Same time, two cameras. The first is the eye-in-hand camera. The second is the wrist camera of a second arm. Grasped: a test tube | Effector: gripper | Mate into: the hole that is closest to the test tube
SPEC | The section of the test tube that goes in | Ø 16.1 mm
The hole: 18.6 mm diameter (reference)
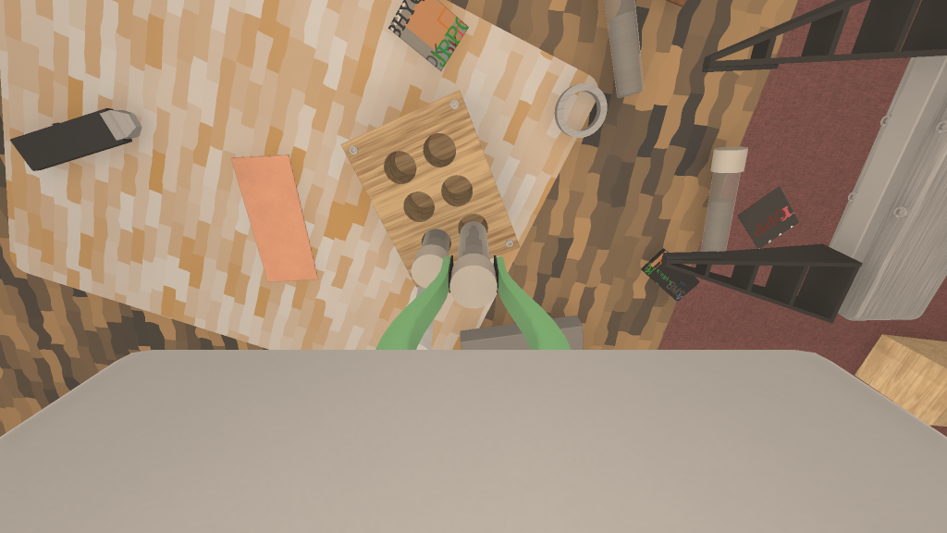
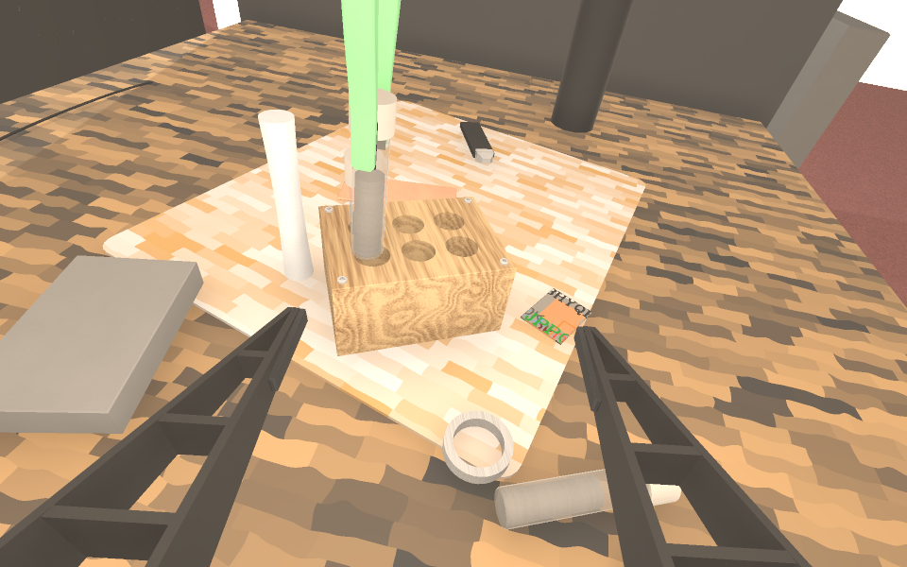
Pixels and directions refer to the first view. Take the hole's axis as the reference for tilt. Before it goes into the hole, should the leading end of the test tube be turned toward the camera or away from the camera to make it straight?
toward
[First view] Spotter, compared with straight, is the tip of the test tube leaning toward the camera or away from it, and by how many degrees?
Away from the camera, 2°
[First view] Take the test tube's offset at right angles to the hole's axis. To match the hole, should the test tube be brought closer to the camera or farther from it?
Closer
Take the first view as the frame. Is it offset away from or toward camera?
Away
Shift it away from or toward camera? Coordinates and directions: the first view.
Toward
